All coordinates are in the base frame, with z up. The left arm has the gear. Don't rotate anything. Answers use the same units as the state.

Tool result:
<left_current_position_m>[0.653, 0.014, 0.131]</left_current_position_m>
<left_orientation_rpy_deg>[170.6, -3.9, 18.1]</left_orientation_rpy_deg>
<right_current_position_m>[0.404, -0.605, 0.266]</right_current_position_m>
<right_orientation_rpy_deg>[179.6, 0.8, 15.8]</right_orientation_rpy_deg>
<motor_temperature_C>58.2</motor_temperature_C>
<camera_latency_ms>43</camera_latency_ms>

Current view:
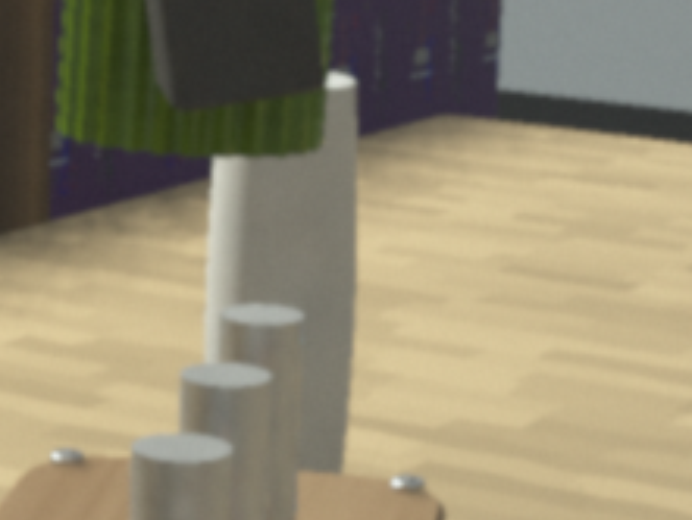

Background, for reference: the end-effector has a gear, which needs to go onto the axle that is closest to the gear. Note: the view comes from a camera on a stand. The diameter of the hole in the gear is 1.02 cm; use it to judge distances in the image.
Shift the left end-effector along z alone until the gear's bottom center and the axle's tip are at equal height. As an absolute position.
[0.653, 0.014, 0.101]
